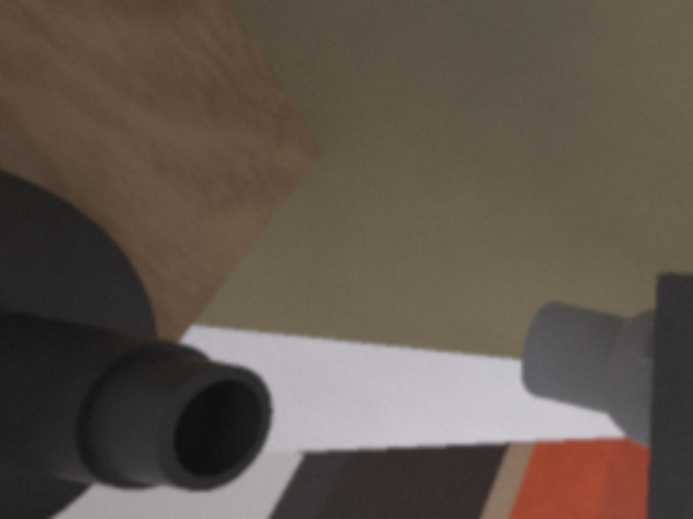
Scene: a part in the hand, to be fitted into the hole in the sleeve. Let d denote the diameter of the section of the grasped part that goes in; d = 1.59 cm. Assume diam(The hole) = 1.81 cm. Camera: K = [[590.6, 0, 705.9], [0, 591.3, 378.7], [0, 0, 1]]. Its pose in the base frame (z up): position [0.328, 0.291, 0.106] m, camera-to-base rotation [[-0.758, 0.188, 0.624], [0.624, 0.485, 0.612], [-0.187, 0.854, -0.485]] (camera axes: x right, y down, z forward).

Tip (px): [541, 348]
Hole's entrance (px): [221, 428]
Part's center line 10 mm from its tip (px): [600, 361]
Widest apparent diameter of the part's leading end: 93 px
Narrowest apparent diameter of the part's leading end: 34 px
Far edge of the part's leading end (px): [556, 356]
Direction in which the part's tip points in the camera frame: [-0.97, -0.23, 0.09]
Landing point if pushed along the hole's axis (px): [204, 285]
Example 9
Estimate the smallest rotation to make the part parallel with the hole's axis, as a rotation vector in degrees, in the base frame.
[-2, -2, 0]
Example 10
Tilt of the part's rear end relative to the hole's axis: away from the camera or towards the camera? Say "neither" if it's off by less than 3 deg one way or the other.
neither
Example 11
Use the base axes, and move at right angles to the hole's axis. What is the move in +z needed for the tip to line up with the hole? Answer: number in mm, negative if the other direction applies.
18
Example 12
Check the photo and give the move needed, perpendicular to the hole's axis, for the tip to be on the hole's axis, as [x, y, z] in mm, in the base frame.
[13.0, 14.6, 17.8]
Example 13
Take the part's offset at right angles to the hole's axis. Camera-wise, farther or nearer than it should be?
Nearer
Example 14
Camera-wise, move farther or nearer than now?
Farther
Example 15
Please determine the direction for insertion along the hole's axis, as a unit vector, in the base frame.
[0.75, -0.67, 0.00]
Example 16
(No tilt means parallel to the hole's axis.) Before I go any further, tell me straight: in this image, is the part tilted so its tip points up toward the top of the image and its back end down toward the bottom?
Yes
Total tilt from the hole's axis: 3 deg
